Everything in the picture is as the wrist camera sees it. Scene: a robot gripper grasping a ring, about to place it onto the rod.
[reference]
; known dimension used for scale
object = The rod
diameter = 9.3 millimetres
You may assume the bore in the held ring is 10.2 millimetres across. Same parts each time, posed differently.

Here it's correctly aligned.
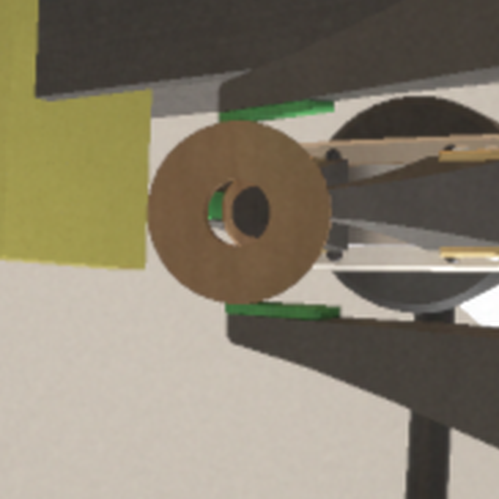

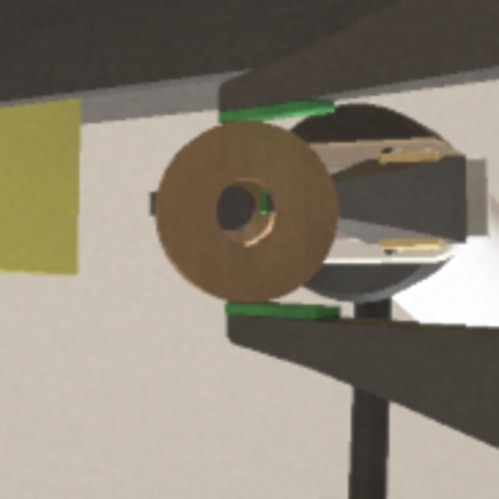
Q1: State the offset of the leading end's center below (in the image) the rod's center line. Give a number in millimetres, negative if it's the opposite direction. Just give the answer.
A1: 1
